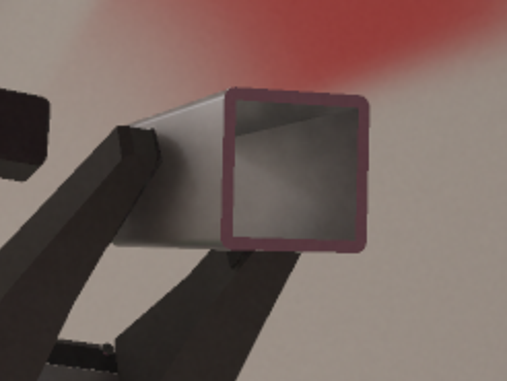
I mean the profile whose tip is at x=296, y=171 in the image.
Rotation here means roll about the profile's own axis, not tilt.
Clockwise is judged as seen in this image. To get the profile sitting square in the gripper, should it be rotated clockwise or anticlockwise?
Clockwise
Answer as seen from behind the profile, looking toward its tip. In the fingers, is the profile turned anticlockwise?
No
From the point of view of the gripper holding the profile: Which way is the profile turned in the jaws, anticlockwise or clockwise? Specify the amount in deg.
Clockwise, 8°
